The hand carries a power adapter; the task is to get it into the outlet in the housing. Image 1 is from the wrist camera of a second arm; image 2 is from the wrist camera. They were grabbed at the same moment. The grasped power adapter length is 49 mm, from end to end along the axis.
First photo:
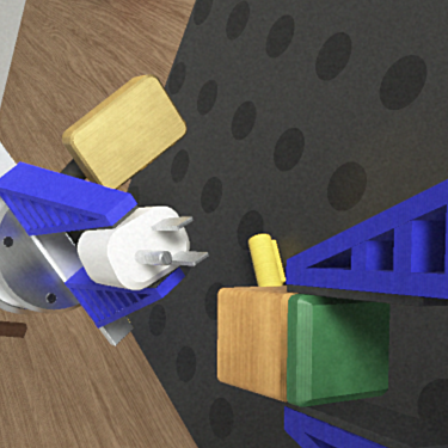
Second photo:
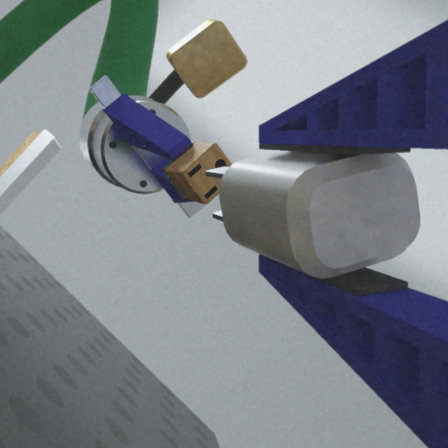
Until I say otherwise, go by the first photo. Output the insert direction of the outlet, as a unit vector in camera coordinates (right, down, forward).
[0.40, 0.05, -0.92]

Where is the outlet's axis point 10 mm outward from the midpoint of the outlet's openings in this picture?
(229, 326)

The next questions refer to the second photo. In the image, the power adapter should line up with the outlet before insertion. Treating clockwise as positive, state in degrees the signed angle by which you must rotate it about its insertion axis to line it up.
-28°

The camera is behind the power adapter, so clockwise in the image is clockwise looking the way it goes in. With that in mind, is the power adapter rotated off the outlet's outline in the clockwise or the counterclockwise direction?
It's rotated off in the clockwise direction.

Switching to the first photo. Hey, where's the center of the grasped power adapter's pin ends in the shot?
(181, 249)

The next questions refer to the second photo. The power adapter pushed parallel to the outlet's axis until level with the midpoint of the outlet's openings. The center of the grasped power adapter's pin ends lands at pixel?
(156, 172)

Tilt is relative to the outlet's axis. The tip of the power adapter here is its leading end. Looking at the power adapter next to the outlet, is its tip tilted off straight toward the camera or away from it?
Its tip is tilted off away from the camera.

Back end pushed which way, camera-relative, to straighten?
Away from the camera.

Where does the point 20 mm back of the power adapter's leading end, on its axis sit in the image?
(274, 196)

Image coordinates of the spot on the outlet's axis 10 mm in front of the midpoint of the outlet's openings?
(223, 175)

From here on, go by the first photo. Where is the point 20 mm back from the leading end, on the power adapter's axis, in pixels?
(149, 247)

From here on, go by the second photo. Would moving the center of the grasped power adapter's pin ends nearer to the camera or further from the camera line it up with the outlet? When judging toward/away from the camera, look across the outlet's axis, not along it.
further

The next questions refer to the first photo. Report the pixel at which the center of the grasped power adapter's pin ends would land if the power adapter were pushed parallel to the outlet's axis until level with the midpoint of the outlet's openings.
(330, 248)

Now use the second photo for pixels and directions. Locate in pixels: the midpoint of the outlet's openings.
(211, 173)

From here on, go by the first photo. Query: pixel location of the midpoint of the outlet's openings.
(258, 332)

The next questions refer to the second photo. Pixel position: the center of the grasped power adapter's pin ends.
(233, 188)
